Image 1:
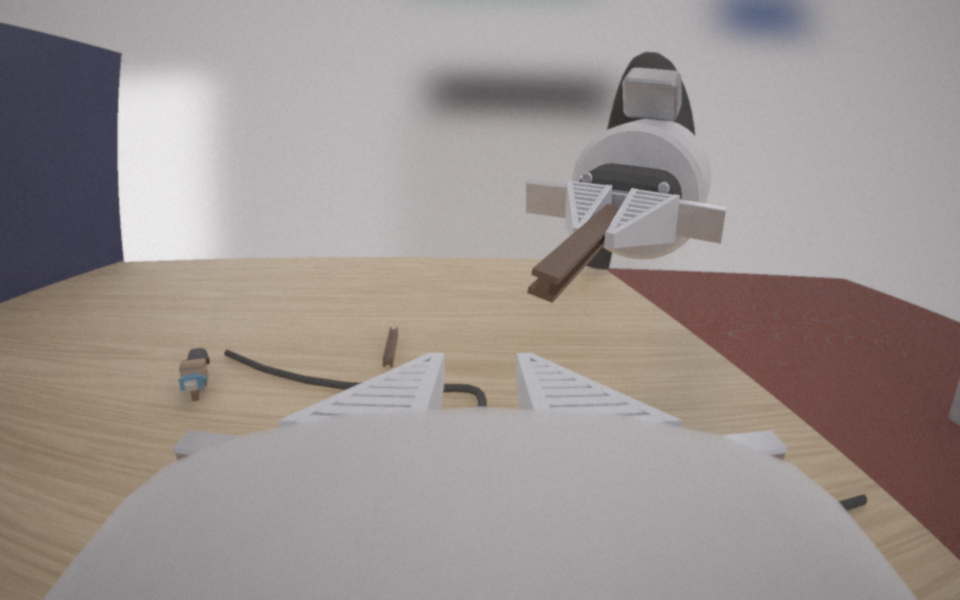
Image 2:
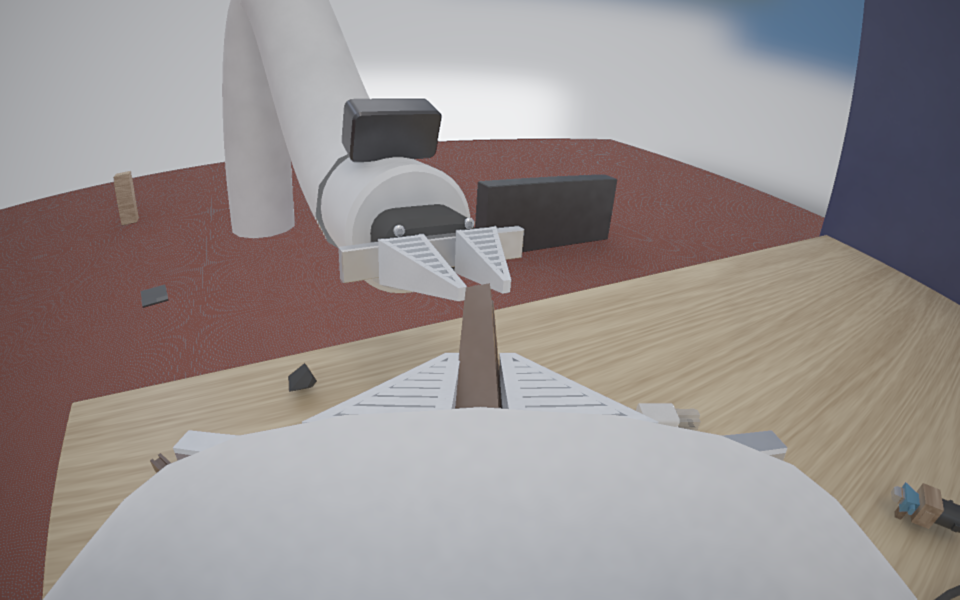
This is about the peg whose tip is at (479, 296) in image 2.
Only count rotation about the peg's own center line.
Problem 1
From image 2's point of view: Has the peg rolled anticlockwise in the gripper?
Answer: yes
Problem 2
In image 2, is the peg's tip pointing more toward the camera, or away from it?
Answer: away
